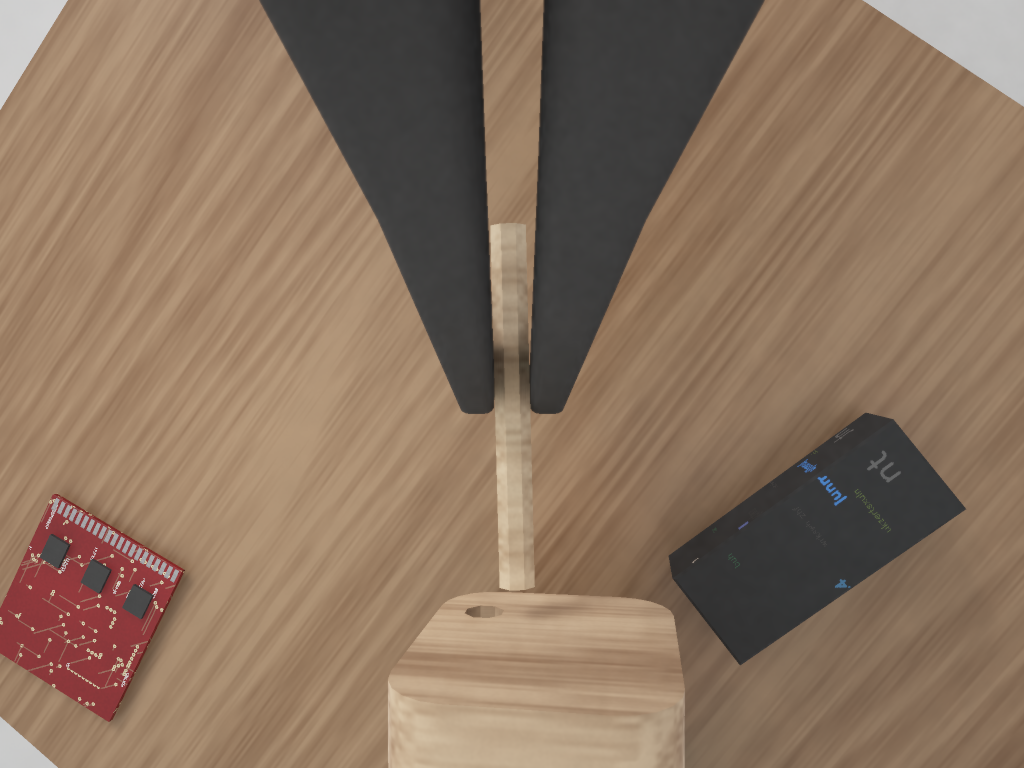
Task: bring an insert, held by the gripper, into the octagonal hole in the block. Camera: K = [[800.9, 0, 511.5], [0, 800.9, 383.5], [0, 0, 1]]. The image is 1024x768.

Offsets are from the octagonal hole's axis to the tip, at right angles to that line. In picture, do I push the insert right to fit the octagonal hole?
No
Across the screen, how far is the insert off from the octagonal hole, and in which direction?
7 mm to the right
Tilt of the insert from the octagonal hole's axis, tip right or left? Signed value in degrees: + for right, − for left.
1
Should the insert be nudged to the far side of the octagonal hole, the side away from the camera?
Yes
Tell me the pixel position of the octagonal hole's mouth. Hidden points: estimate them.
[484, 611]
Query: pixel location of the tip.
[517, 585]
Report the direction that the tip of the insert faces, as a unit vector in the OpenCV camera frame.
[0.03, 1.00, 0.02]
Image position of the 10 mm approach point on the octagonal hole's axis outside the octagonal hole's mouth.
[484, 564]
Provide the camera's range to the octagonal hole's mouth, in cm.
17.6 cm
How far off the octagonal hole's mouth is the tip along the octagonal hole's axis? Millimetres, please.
7 mm
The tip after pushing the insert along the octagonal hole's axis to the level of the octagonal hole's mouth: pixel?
[517, 620]
